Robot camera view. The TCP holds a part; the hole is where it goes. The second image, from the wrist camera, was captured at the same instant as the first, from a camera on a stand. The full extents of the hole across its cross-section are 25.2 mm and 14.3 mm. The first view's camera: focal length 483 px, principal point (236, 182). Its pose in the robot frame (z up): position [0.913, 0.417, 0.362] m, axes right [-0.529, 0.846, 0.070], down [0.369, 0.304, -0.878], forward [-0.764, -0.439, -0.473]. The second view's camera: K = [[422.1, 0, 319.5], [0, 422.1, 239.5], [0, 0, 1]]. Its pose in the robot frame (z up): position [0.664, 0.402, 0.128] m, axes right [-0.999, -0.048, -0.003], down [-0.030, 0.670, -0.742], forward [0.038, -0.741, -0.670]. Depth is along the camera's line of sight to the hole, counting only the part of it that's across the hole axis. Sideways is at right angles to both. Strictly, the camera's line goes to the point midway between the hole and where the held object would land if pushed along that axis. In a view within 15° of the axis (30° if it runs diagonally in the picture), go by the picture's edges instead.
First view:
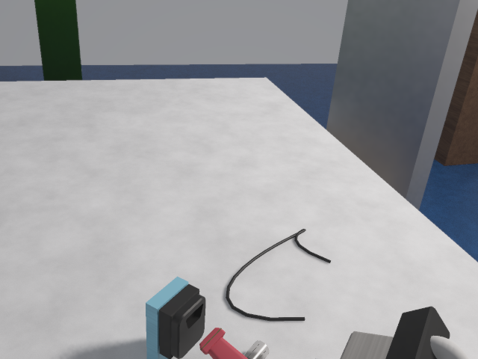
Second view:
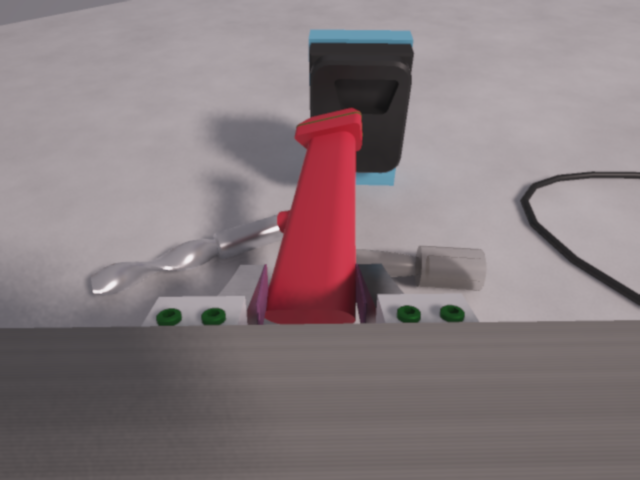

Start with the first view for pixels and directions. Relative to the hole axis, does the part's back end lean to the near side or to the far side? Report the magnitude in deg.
13 degrees to the far side

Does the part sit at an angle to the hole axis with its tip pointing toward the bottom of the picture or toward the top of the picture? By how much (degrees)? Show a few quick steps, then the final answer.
Tip at (207, 337)
20 mm back along its center line: (224, 354)
If it were straight, that would be at (227, 348)
The difference has a component of 7.0 px toward the bottom of the picture
At about 1.29 px/mm, that's 7.0 / 1.29 = 5.4 mm
Its back end leans asin(5.4 / 20) = 16° that way, so its tip points toward the top of the picture
Answer: 16 degrees up

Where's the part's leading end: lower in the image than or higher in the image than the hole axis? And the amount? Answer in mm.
9.6 mm lower

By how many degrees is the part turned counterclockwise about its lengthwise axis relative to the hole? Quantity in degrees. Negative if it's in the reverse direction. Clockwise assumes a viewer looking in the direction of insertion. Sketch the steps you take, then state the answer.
Across its tip, its midline runs from (199, 345) to (214, 329)
Matched to the hole, that would run from (200, 343) to (214, 331)
So it's rolled about 22° counterclockwise
Answer: 22

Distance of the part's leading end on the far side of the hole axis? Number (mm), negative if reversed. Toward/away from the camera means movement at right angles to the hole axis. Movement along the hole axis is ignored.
-7.1

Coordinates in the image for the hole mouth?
(194, 317)

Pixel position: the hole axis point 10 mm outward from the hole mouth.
(204, 322)

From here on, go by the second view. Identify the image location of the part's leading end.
(334, 123)

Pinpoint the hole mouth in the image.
(365, 97)

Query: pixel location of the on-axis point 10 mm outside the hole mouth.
(366, 108)

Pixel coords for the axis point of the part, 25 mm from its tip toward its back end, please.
(326, 178)

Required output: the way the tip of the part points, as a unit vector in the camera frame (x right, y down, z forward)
[0.12, -0.88, 0.47]

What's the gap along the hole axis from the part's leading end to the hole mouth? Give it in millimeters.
21.6 mm

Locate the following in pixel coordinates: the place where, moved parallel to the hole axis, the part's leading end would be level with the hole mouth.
(335, 98)

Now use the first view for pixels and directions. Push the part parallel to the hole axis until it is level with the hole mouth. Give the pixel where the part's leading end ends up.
(186, 325)

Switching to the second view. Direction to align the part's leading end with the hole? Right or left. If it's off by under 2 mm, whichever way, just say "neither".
right

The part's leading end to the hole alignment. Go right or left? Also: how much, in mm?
11.9 mm right
